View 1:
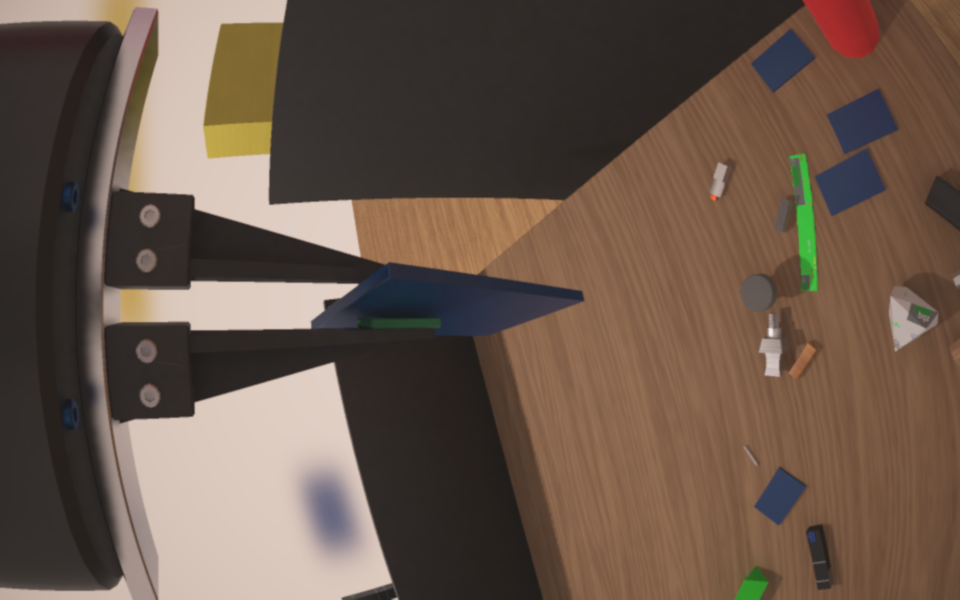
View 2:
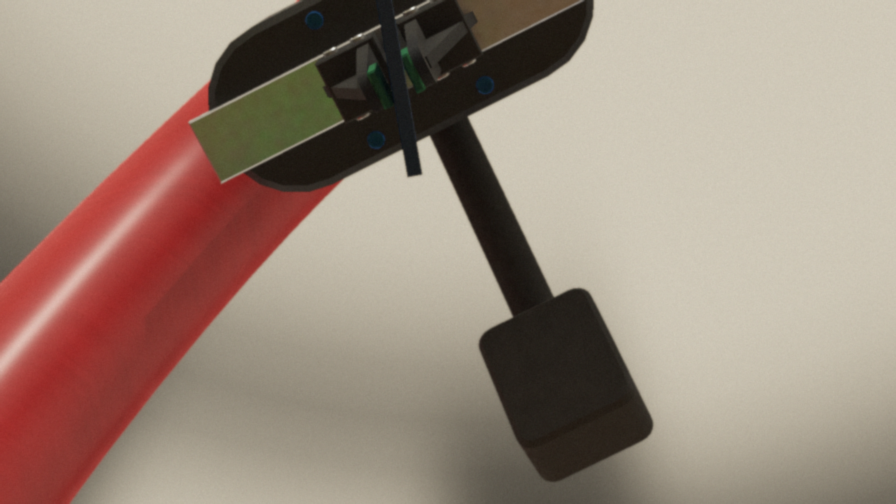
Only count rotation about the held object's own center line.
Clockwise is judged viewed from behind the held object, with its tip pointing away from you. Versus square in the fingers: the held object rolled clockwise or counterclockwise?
counterclockwise

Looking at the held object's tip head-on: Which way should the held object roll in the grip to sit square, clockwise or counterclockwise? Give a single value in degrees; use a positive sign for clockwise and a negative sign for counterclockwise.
-17

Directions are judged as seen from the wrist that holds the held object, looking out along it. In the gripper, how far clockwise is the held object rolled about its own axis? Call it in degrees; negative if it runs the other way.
-17

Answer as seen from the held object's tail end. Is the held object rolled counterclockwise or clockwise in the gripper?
counterclockwise
